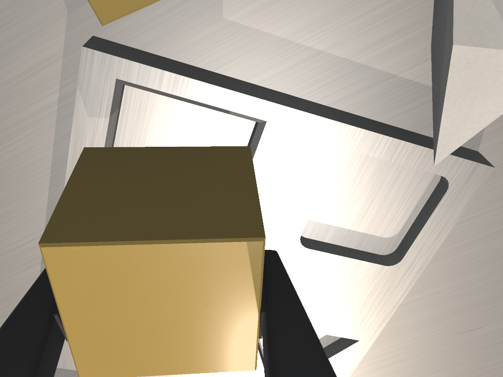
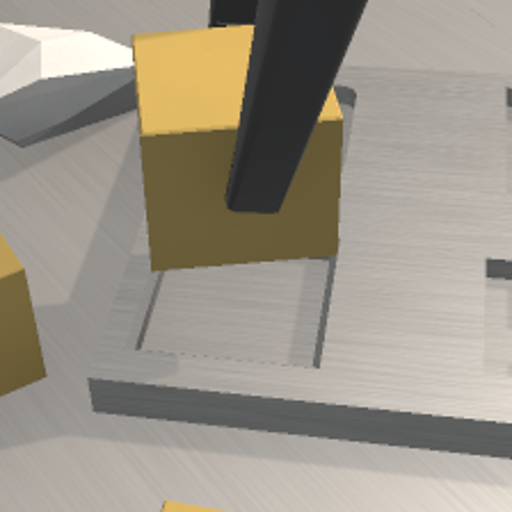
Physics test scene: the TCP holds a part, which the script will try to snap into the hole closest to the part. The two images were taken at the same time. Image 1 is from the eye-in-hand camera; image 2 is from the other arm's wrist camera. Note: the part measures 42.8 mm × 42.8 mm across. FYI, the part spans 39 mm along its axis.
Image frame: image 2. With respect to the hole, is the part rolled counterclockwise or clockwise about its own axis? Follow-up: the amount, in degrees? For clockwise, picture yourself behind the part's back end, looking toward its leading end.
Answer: 16.2° counterclockwise
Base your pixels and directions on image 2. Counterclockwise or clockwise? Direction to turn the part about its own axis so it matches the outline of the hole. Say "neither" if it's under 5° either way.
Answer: clockwise
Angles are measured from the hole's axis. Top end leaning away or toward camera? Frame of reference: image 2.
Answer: away
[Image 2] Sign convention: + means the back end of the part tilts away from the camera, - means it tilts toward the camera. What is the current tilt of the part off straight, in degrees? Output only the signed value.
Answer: +1.8
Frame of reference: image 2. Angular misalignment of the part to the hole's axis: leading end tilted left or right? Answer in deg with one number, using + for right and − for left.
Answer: -1.3
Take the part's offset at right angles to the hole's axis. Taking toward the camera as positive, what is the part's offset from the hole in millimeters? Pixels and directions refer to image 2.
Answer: -1.5 mm
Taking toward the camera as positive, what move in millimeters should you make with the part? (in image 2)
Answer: 1.5 mm
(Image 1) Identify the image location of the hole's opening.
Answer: [176, 165]
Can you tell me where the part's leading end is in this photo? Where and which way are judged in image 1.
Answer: [173, 211]
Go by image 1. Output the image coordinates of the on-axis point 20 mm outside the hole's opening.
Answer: [170, 197]
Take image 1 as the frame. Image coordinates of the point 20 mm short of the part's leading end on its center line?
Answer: [168, 258]
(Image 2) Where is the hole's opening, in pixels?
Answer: [236, 290]
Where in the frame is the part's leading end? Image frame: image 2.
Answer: [234, 208]
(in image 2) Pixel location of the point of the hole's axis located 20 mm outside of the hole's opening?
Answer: [233, 231]
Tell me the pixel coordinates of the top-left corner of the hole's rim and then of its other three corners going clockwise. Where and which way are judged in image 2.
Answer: [170, 228], [332, 241], [312, 361], [134, 343]
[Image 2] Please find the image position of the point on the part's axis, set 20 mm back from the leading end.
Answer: [232, 140]
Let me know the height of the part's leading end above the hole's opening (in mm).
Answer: 26.2
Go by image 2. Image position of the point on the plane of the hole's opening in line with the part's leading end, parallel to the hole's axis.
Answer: [238, 286]
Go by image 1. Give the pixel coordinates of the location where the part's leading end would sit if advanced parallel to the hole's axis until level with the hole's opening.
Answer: [181, 166]
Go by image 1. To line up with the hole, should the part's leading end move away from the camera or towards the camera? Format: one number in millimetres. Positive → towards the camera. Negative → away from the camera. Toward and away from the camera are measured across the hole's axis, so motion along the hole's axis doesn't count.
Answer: 0.2
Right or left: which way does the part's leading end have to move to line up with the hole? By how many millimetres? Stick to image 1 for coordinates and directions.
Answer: 1.5 mm left
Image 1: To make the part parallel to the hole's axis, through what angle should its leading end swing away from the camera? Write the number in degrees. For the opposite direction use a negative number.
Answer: 1.0
